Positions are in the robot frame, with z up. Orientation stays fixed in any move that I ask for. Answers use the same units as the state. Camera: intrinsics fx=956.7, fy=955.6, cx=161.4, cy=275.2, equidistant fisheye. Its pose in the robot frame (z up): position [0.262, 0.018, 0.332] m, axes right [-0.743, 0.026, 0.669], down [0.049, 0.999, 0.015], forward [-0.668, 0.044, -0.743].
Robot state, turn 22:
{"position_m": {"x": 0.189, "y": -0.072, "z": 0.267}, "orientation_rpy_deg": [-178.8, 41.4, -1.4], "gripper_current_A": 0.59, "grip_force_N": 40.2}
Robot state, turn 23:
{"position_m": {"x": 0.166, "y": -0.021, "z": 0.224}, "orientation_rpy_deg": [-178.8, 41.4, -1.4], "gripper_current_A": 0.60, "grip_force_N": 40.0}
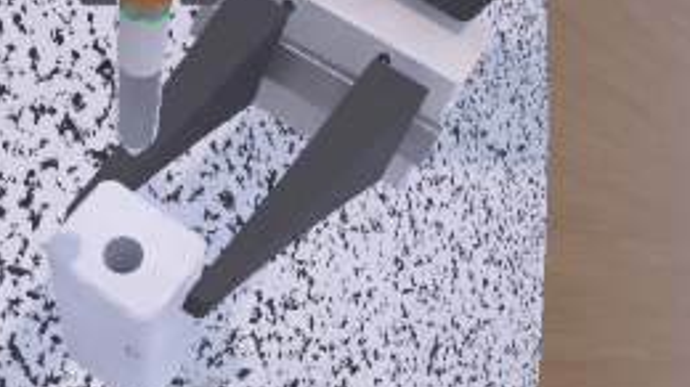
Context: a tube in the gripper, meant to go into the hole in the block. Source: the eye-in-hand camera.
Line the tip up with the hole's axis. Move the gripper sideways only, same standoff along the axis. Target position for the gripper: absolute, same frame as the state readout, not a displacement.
{"x": 0.171, "y": -0.011, "z": 0.226}

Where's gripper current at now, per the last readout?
0.60 A
